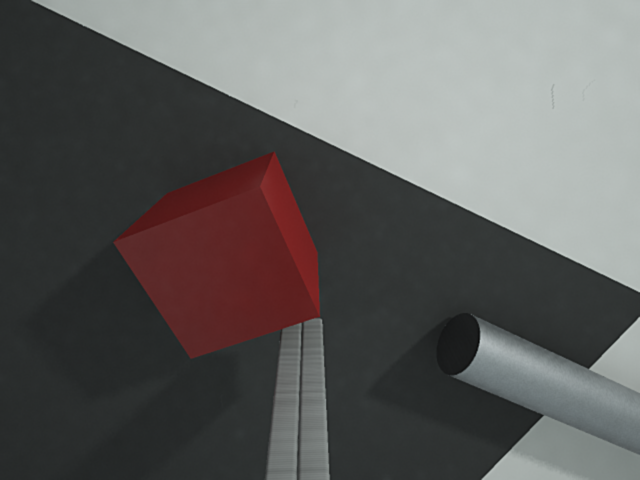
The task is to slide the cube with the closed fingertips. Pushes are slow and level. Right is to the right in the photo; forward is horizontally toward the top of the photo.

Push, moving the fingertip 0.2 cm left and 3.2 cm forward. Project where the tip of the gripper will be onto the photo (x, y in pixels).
(294, 263)

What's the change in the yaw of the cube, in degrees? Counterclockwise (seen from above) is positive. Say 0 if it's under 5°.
38
